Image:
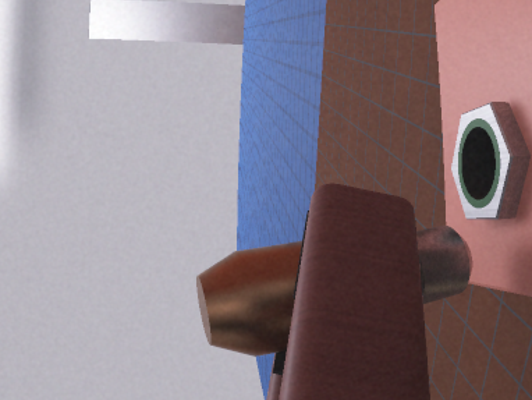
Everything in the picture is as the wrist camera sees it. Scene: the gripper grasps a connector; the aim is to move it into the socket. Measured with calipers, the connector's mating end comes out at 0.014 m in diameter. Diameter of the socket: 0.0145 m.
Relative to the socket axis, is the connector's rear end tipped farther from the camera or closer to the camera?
closer
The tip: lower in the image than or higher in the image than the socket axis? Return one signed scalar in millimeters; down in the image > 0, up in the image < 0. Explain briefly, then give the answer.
Tip at (458, 257), socket at (477, 163)
Gap along the axis ≈ 4.1 mm
Pushed straight in, it lands at (476, 255)
Its miss has a component of 92.5 px down in the image
Scale that way ≈ 5.02 px/mm
Offset = 92.5 / 5.02 = 18.4 mm
=> 18.4
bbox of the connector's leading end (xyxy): [444, 233, 472, 281]
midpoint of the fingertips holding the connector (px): (343, 262)
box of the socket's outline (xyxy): [461, 126, 495, 199]
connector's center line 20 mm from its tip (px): (365, 280)
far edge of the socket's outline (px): (461, 167)
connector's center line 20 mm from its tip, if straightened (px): (359, 264)
